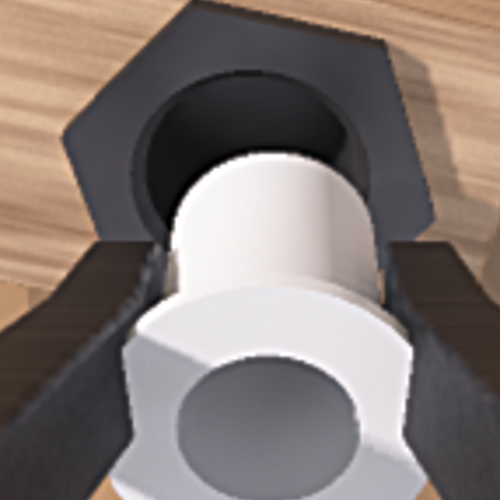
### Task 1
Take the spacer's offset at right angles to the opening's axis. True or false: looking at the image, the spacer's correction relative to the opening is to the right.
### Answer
False
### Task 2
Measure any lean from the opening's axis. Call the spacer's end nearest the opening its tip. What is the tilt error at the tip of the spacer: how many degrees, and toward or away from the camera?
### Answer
2° toward the camera
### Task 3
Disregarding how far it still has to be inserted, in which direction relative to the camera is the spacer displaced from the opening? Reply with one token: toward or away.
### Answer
away
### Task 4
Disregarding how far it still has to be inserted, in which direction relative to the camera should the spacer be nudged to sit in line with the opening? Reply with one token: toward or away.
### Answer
toward
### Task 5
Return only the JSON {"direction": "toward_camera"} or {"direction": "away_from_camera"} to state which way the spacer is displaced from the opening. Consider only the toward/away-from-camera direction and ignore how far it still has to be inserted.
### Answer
{"direction": "away_from_camera"}
